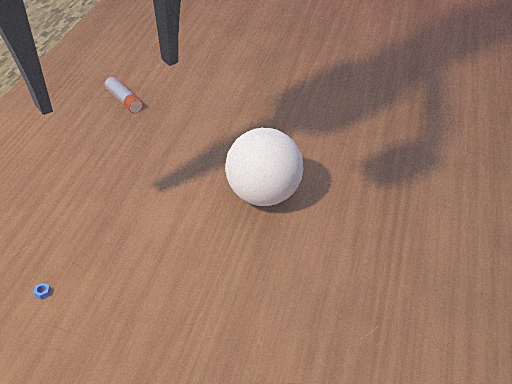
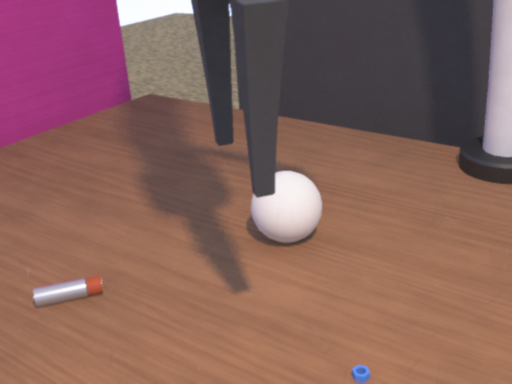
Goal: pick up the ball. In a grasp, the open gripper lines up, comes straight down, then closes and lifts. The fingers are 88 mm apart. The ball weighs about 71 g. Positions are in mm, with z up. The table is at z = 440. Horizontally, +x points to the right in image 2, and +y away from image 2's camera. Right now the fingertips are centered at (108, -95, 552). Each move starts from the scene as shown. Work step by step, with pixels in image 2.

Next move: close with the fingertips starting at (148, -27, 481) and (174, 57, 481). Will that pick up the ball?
Open fingertips: (299, 212) and (321, 169)
Their height above the table: 41 mm
Way in: clear.
The fingers overlap it by 16 mm from their tips.
They meet a corner or a slope.
That's too steep for friction to hold.
Answer: No

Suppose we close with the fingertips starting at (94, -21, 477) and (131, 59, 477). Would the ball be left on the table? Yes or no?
Open fingertips: (233, 216) and (275, 175)
Their height above the table: 37 mm
Way in: clear.
The fingers overlap it by 13 mm from their tips.
They only catch its edge, so the first finger pushes it aside.
Answer: Yes

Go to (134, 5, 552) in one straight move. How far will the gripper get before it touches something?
Path of the gripper's tip: (242, 166) to (277, 116)
Height above the table: 112 mm to 112 mm
Nothing is in the way.
Answer: All the way

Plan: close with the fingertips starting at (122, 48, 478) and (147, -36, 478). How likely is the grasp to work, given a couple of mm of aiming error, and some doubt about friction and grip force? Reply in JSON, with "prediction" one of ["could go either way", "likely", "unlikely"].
Open fingertips: (266, 179) and (299, 220)
Their height above the table: 38 mm
Way in: clear.
The fingers overlap it by 23 mm from their tips.
Width at the pads: 58 mm
Once gripped, the pads press on it about 10° from head-on.
Weight: about 71 g
Center of mass: (286, 206), 4 mm horizontally from the middle of where it's gripped
The pads can hold that.
Answer: {"prediction": "likely"}

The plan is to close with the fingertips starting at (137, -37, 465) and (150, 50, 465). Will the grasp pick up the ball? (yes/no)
Open fingertips: (287, 236) and (297, 189)
Their height above the table: 25 mm
Way in: clear.
The fingers overlap it by 35 mm from their tips.
Width at the pads: 60 mm
Once gripped, the pads press on it head-on.
Weight: about 71 g
Center of mass: (286, 206), 5 mm horizontally from the middle of where it's gripped
The pads can hold that.
Answer: yes

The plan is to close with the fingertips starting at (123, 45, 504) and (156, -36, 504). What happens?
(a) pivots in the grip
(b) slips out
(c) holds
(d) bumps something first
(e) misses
Open fingertips: (265, 153) and (309, 190)
Their height above the table: 64 mm
Way in: clear.
Between the pads: nothing. They close 4 mm short of it.
Answer: e
